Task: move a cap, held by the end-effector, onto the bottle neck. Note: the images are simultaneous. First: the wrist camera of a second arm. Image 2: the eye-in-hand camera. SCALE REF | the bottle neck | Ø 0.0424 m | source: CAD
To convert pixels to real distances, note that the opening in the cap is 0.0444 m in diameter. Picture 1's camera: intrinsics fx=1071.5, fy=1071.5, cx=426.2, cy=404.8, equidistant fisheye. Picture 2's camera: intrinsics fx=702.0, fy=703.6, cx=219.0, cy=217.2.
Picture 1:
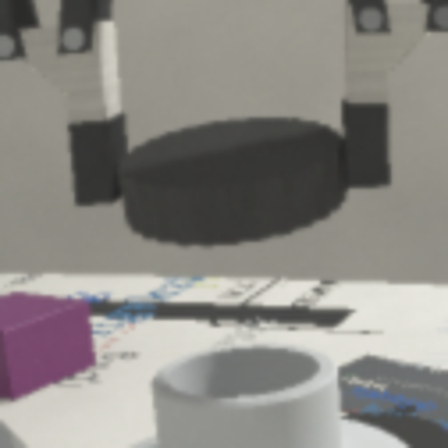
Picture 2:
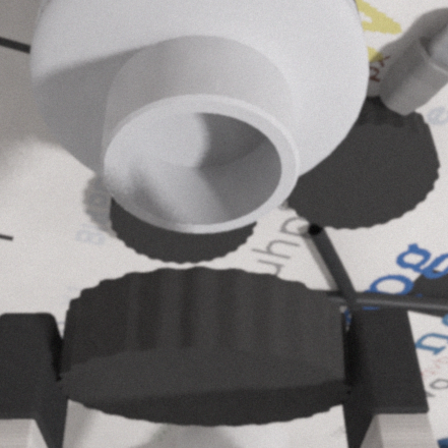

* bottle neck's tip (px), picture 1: (243, 370)
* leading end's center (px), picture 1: (236, 202)
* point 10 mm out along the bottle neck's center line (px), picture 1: (240, 328)
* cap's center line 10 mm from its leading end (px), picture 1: (231, 159)
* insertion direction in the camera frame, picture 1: [0.02, 0.93, 0.35]
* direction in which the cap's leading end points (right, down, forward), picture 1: [0.04, 0.85, 0.52]
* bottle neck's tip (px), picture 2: (200, 173)
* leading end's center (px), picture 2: (206, 324)
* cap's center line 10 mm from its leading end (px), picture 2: (204, 380)
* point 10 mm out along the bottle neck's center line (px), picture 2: (200, 209)
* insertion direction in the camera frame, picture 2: [-0.02, -0.77, 0.64]
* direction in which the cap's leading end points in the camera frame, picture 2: [0.02, -0.87, 0.48]
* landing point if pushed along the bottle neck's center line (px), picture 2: (204, 168)
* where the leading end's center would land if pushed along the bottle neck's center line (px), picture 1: (248, 368)
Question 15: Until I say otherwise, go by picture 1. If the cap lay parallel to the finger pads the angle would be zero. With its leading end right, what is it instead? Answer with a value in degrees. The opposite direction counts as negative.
2.2
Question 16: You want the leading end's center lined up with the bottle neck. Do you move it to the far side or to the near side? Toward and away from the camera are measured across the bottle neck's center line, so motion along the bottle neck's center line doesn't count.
near side
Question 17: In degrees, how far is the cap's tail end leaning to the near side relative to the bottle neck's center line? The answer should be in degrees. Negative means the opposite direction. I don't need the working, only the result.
10.3
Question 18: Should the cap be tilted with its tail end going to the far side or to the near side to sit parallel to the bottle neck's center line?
far side
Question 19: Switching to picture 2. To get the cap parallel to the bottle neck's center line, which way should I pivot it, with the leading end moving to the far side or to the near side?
far side
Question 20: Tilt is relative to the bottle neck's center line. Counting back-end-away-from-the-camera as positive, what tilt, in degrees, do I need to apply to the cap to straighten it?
-10.5 degrees
